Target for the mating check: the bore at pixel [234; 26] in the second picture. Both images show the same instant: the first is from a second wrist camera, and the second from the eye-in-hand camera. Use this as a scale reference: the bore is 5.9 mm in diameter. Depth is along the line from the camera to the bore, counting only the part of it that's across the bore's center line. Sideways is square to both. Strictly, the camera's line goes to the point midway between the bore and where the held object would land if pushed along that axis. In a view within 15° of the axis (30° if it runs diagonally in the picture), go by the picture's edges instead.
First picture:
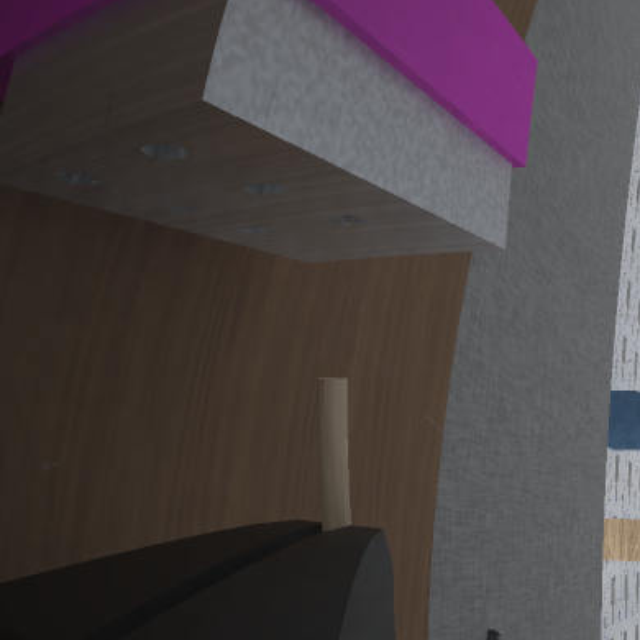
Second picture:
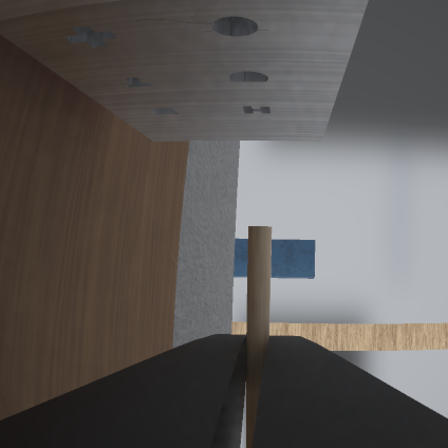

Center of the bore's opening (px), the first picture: (165, 151)
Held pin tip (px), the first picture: (332, 377)
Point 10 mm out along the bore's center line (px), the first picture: (152, 240)
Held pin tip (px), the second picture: (260, 226)
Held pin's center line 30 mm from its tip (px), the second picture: (257, 373)
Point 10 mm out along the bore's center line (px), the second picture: (231, 99)
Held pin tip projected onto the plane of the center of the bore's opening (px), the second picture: (263, 105)
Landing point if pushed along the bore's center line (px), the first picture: (342, 214)

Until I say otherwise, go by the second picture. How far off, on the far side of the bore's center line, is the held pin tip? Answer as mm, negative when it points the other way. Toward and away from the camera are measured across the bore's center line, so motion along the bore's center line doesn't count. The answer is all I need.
36

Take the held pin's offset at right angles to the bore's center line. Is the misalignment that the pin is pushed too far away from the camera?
Yes

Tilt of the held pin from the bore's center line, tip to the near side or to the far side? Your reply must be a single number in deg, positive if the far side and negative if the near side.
-1

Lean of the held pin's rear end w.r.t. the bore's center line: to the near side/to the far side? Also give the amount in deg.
Far side, 1 deg
